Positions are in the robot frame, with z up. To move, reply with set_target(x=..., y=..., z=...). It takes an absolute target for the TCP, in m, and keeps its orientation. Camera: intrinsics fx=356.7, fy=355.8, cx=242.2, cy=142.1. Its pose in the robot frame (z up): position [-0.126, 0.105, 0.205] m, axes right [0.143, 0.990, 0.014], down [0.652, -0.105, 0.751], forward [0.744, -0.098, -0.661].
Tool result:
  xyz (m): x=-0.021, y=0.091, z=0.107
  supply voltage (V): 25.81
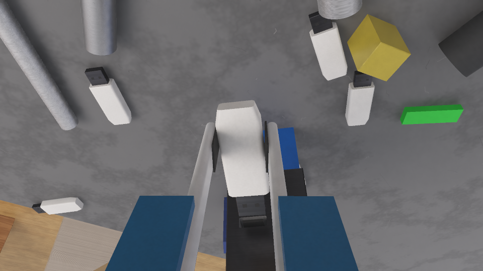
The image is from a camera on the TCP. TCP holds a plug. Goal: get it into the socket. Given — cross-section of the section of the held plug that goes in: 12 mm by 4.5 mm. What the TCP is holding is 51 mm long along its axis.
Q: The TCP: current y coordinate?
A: 0.091 m
